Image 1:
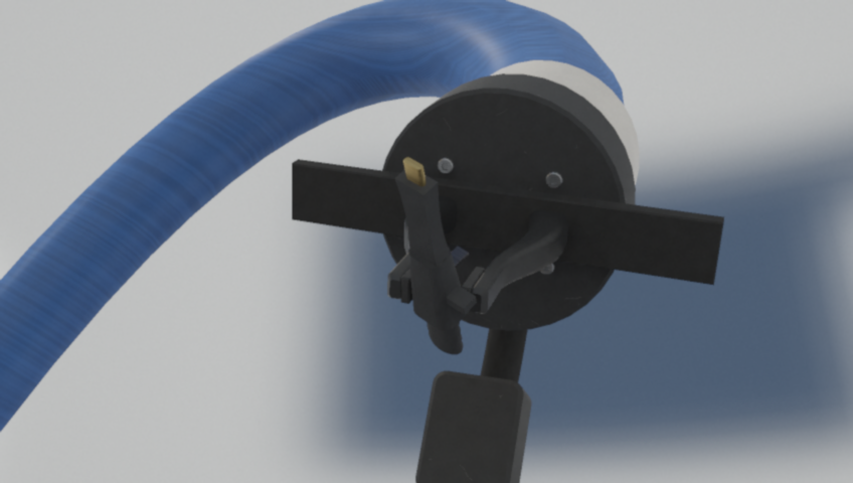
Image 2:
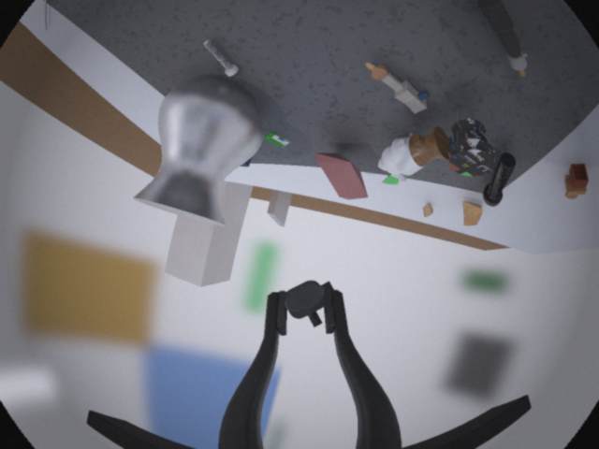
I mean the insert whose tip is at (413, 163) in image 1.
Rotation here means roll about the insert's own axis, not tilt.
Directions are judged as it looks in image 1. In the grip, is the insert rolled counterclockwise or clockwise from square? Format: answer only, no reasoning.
Clockwise
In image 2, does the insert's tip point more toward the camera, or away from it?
Away
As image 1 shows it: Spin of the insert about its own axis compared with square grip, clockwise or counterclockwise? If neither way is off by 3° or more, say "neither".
Clockwise
